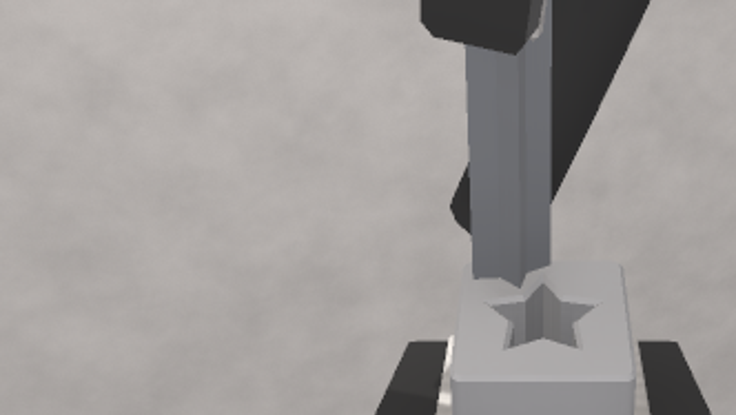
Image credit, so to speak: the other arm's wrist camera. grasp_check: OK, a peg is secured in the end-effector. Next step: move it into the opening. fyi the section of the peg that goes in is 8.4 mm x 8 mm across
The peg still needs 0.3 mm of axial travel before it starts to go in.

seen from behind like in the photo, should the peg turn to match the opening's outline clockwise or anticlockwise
anticlockwise
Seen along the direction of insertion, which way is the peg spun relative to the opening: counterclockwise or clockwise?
It's spun clockwise.
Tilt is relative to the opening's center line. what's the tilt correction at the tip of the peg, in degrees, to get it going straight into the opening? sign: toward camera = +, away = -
-3°
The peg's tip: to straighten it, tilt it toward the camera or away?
Away, by 3°.
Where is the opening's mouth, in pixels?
(543, 313)
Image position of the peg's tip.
(508, 264)
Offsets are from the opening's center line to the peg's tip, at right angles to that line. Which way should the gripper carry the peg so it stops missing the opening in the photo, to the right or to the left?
It should carry it to the right.
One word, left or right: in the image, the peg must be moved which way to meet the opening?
right
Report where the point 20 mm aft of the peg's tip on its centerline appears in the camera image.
(505, 90)
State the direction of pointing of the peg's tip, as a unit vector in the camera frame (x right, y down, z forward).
[0.00, 0.92, 0.39]
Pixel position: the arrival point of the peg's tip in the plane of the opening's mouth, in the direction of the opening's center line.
(508, 267)
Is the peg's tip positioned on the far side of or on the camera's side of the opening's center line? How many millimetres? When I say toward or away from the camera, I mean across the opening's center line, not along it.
Far side, 7 mm
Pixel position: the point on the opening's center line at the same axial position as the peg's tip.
(543, 310)
